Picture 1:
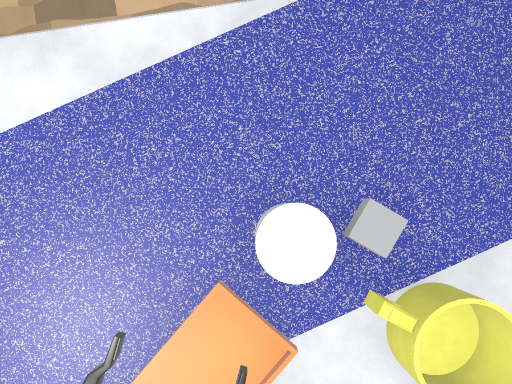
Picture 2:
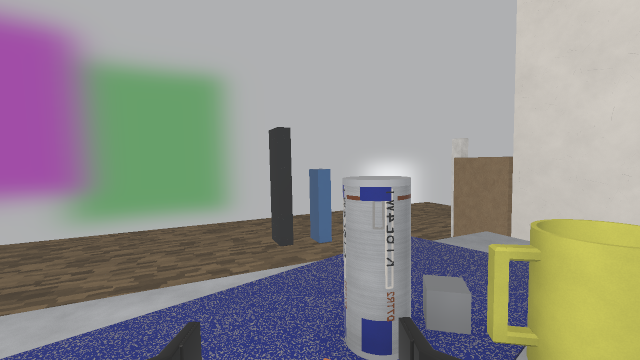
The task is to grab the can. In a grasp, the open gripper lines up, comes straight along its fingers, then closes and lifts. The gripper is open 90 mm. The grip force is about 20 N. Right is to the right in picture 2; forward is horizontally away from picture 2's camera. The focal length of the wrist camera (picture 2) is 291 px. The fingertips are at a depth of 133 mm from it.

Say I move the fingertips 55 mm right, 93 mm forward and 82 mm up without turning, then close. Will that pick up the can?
No.

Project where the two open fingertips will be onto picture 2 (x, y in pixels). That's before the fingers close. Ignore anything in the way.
(319, 159) and (437, 157)

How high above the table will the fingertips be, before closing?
149 mm

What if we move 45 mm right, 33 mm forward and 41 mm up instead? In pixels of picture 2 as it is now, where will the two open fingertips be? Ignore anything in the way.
(302, 233) and (462, 230)

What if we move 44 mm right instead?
(298, 340) and (495, 335)

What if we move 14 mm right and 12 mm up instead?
(230, 316) and (428, 312)

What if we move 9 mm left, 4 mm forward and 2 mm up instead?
(186, 334) and (378, 329)

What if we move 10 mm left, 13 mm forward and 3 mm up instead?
(192, 319) and (372, 315)

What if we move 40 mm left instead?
(114, 343) and (311, 339)
